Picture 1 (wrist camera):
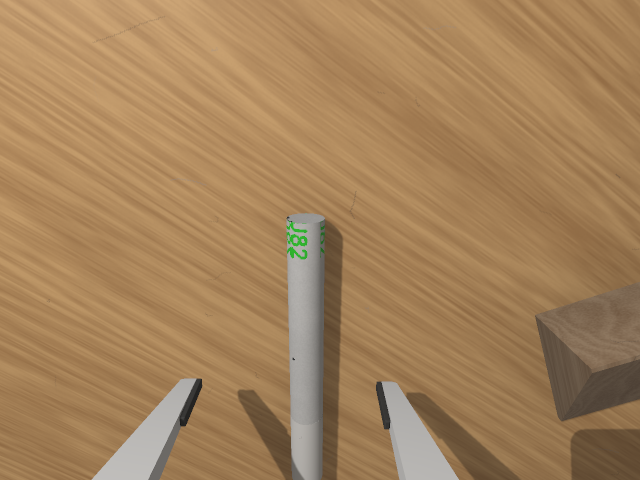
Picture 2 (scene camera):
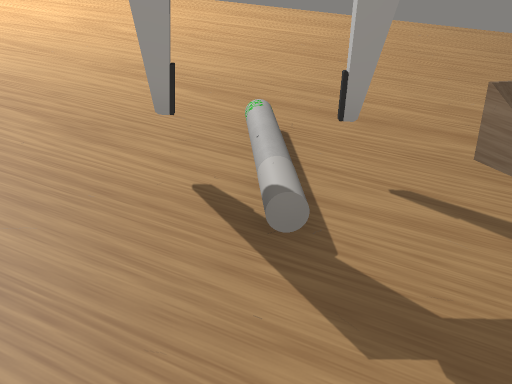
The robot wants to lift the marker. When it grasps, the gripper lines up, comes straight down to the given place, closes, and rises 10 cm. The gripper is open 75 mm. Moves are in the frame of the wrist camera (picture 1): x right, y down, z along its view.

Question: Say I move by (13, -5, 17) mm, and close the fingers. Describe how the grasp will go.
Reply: It's held firmly, and lifts cleanly.

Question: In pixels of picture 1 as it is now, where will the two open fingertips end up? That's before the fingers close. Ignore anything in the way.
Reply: (241, 358) and (398, 360)

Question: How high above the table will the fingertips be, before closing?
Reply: 6 mm

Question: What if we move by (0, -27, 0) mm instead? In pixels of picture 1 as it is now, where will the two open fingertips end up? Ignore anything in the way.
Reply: (202, 318) and (376, 321)

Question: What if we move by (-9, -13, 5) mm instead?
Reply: (185, 347) and (354, 350)
